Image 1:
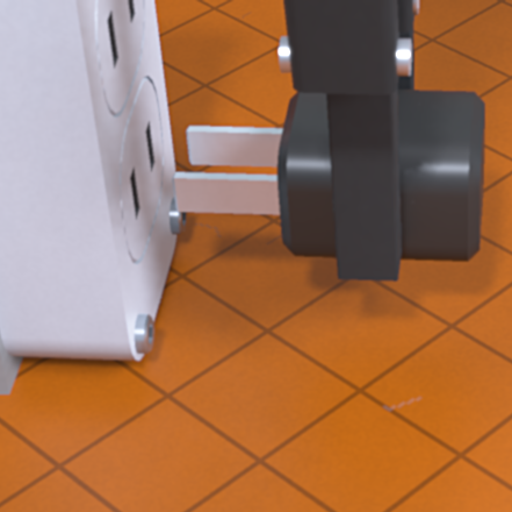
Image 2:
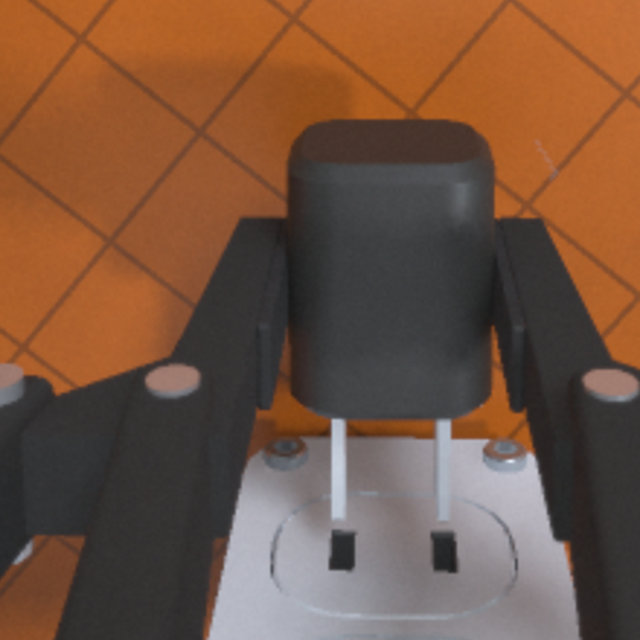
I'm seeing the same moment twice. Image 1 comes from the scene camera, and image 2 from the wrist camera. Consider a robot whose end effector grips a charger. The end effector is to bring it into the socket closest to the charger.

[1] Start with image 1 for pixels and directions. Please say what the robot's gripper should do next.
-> It's lined up and straight, so push it straight in.
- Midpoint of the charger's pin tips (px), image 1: [181, 168]
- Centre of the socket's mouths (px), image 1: [142, 169]
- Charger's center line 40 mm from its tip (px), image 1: [437, 175]
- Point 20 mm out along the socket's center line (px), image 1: [269, 173]
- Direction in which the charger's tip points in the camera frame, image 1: [-1.00, -0.03, 0.07]
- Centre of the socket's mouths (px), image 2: [393, 550]
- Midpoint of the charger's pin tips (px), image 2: [390, 506]
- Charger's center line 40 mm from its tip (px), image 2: [390, 197]
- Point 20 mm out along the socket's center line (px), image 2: [393, 401]
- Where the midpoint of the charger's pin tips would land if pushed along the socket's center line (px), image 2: [390, 551]
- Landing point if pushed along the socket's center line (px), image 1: [143, 167]
